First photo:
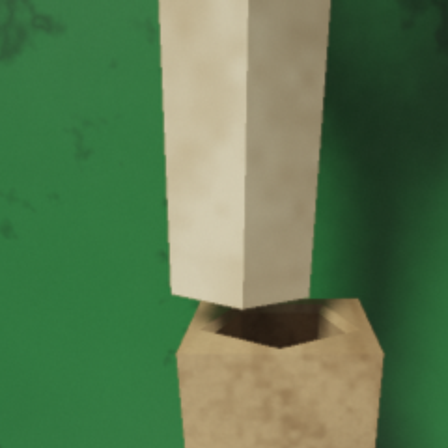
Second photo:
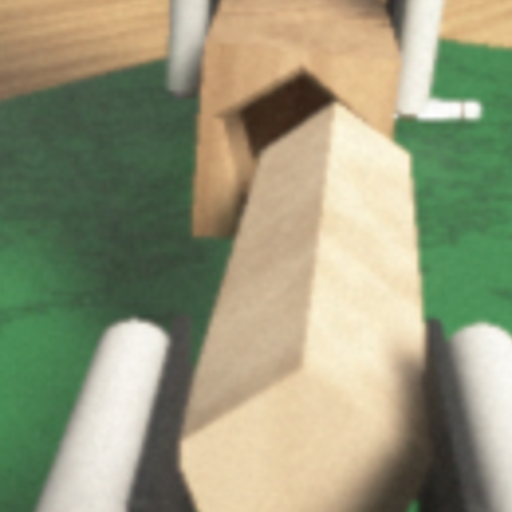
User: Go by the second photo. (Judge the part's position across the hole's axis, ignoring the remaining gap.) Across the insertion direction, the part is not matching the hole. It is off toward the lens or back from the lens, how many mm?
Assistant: Back from the lens, 2.1 mm.
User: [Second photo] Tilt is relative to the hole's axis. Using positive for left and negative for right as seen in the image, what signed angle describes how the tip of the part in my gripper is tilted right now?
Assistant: -3°
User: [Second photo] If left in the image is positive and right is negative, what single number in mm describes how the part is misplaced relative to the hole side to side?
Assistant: -5.2 mm
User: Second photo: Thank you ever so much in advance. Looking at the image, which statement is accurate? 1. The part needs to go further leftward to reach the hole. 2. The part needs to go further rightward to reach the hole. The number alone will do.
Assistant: 1
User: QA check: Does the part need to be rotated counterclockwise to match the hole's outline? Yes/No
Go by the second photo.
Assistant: No
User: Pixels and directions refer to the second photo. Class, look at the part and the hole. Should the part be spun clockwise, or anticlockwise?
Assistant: clockwise
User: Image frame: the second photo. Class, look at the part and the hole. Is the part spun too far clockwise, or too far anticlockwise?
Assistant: anticlockwise
